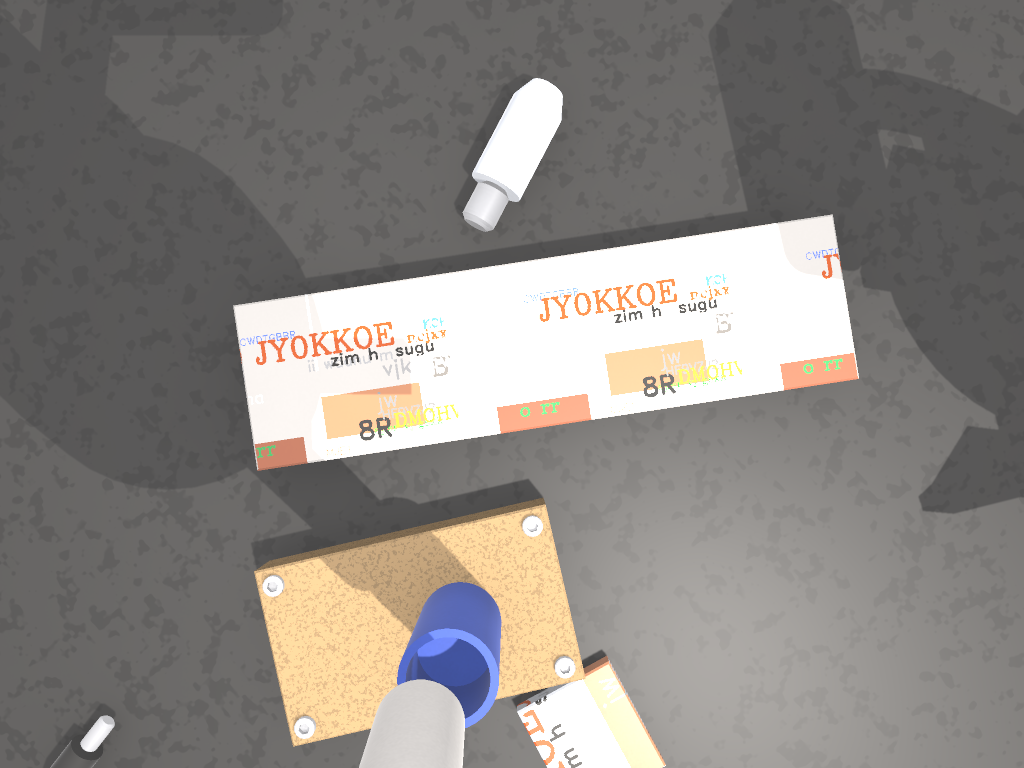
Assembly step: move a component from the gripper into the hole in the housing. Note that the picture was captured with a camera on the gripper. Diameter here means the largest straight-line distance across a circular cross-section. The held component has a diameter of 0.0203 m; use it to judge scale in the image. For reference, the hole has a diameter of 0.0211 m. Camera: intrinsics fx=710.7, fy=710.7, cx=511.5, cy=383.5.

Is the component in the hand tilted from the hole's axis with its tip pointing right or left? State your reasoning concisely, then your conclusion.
Tip at (420, 724)
10 mm back along its center line: (415, 747)
If it were straight, that would be at (413, 746)
The difference has a component of 2.1 px right
At about 4.74 px/mm, that's 2.1 / 4.74 = 0.4 mm
Its rear end leans asin(0.4 / 10) = 2° that way, so its tip points left
=> Left
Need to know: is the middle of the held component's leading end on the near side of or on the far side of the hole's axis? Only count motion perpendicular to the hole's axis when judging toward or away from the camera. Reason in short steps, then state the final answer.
Tip at (420, 724), hole at (448, 679)
Gap along the axis ≈ 17.2 mm
Pushed straight in, it lands at (428, 692)
Its miss has a component of 16.7 px to the far side
Scale that way ≈ 4.04 px/mm
Offset = 16.7 / 4.04 = 4.1 mm
=> Far side
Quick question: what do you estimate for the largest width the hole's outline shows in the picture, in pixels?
85
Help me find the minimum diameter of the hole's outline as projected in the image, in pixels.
84
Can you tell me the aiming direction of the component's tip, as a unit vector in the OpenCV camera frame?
[-0.04, -0.02, 1.00]
